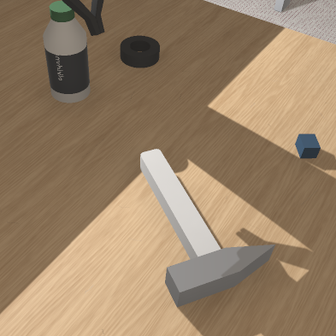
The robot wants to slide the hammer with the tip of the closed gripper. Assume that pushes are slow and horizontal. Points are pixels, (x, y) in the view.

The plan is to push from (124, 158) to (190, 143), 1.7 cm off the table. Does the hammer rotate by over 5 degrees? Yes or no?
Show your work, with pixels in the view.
In the view, it goes mostly right.
The center of mass is at (210, 266).
The push's line passes above the center of mass.
Pushing right, above the center of mass, turns it clockwise.
Answer: Yes
